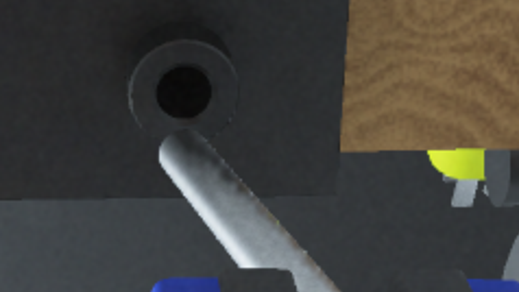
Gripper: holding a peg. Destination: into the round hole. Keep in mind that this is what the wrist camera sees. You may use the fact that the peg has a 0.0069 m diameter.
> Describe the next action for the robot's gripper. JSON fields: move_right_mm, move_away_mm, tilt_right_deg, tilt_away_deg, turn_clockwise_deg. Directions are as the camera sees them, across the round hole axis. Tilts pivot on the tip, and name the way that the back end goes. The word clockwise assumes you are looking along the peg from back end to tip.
{"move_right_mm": 1.9, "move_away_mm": -7.5, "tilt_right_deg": -13, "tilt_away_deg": -4, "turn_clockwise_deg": 0}
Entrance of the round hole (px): (184, 94)
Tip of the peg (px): (182, 152)
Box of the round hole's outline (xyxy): [156, 67, 212, 120]
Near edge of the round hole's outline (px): (178, 68)
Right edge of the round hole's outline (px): (211, 88)
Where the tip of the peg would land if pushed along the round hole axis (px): (181, 147)
